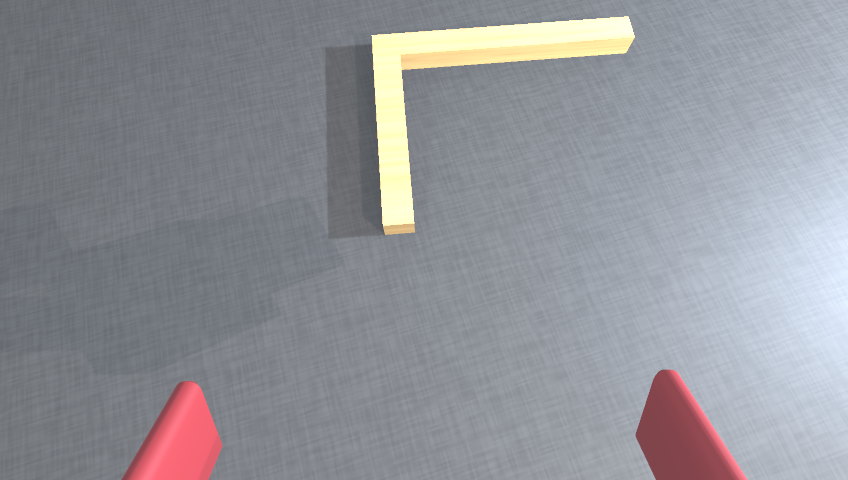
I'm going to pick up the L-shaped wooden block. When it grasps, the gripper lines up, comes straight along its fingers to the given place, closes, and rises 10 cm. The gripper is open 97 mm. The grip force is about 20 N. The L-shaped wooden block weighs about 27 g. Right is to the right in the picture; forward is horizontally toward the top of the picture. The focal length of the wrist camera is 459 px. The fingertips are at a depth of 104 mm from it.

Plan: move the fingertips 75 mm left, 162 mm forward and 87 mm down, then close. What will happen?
A finger hits the L-shaped wooden block on the way in.
